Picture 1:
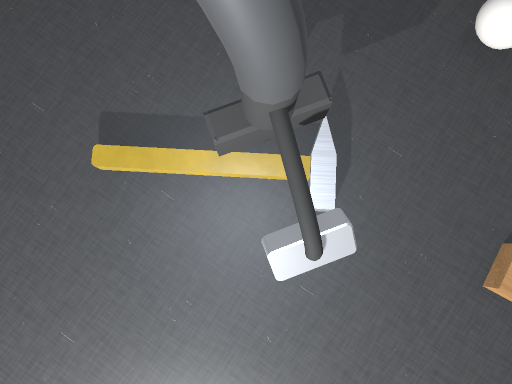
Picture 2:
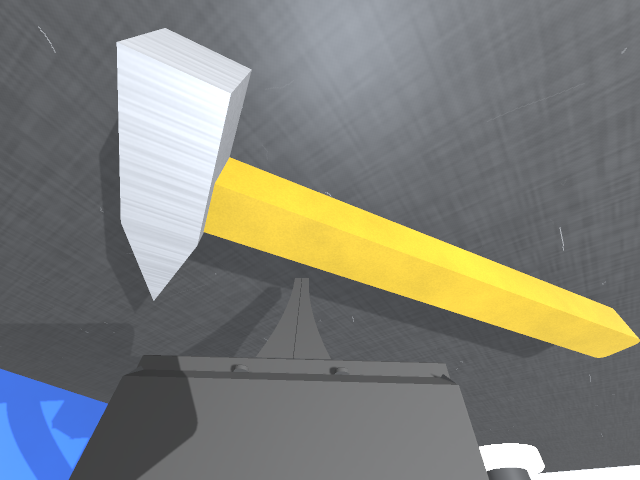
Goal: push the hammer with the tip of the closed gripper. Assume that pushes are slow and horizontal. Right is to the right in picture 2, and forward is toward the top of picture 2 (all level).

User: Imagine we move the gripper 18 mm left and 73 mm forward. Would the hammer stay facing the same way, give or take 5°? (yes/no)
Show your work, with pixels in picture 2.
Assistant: The push goes from (302, 283) to (237, 134).
In picture 2, it goes mostly up.
The center of mass is at (225, 195).
The push's line passes right of the center of mass.
Pushing up, right of the center of mass, turns it counterclockwise.
Answer: no

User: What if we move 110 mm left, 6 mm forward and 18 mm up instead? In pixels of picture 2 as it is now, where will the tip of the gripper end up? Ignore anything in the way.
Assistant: (45, 301)
